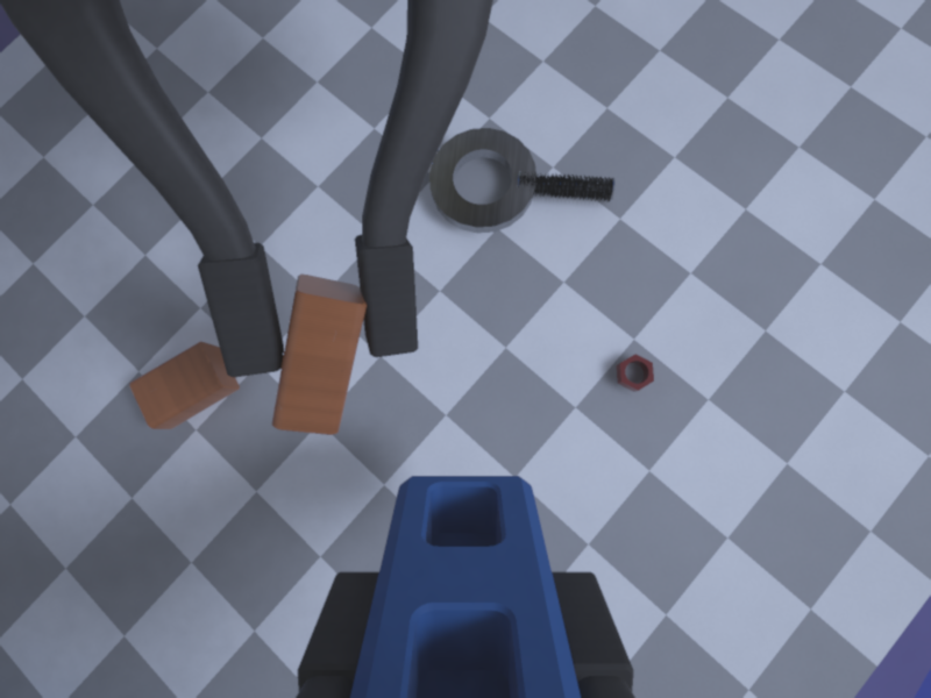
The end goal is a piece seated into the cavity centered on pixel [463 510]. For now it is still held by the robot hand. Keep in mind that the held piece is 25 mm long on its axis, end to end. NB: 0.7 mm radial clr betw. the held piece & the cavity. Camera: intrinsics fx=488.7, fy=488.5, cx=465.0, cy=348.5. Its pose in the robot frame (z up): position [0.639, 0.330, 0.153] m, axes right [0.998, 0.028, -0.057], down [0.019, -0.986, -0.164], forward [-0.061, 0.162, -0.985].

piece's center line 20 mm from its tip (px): [325, 313]
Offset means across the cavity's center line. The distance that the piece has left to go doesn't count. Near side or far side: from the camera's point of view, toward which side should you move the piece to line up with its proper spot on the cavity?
Near side
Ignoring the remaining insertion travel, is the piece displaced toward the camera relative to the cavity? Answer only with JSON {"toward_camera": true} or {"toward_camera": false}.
{"toward_camera": false}
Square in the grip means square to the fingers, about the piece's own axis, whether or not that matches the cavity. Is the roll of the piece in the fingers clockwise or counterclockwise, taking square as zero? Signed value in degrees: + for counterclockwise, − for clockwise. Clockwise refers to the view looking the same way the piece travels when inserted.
0
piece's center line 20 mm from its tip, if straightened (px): [295, 310]
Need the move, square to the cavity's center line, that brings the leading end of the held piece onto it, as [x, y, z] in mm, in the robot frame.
[30.7, -3.2, 6.5]
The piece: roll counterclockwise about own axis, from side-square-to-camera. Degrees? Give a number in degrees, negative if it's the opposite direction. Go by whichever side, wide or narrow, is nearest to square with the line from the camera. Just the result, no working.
+4
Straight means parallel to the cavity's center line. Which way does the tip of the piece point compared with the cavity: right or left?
Left
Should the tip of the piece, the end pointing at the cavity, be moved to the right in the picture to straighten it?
Yes
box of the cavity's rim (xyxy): [424, 483, 502, 543]
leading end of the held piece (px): [306, 412]
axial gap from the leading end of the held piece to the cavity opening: 15 mm
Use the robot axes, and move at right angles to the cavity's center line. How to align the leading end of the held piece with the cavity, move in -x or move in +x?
+x
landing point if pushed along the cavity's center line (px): [313, 482]
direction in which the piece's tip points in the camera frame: [-0.26, 0.93, 0.26]
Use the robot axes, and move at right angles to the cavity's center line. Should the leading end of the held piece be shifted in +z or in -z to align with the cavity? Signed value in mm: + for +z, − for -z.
+6
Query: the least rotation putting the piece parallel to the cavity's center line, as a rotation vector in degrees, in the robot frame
[3, -7, 13]
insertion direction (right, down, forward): [0.00, 0.96, 0.29]
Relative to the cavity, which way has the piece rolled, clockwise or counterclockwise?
counterclockwise
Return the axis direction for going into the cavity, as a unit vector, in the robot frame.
[0.00, -0.90, -0.45]
